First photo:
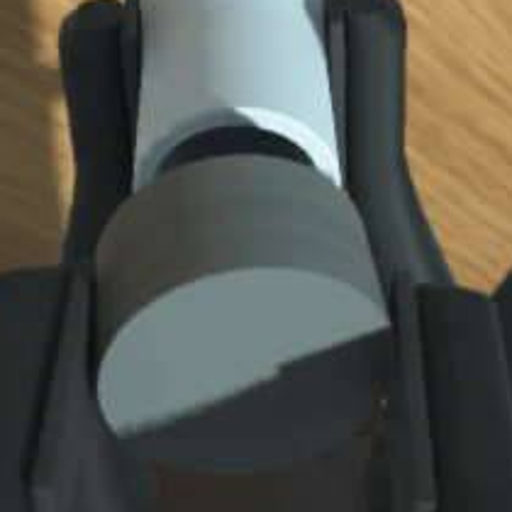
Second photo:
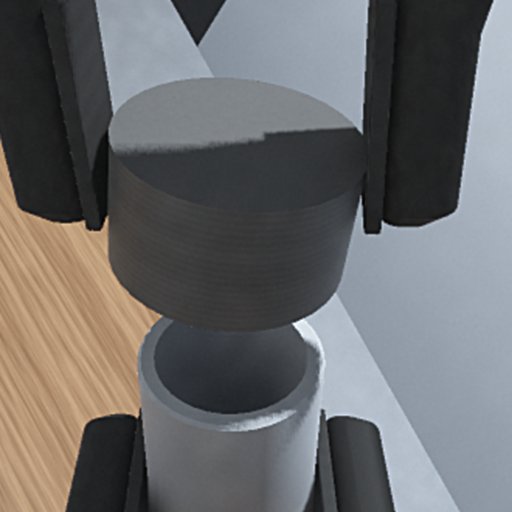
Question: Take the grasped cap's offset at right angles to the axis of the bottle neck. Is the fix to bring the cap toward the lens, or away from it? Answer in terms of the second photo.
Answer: Toward the lens, 3 mm.

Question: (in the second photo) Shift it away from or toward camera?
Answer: Toward

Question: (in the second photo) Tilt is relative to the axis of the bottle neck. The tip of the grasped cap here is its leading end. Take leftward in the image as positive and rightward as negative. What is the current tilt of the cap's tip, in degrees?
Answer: 6°

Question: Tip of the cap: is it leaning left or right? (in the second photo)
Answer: Left.
